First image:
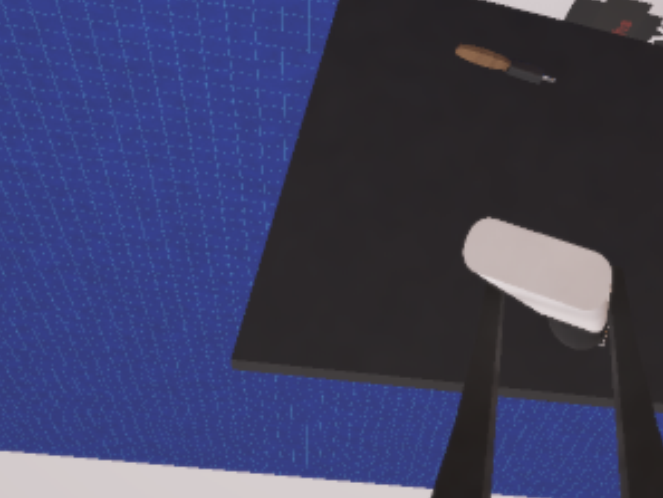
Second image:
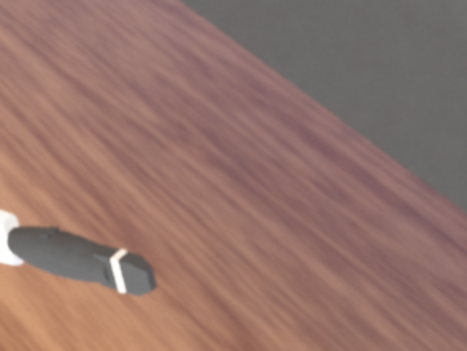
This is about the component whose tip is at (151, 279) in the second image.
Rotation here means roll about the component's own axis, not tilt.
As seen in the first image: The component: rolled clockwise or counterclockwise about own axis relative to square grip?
clockwise

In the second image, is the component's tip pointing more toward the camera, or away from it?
toward
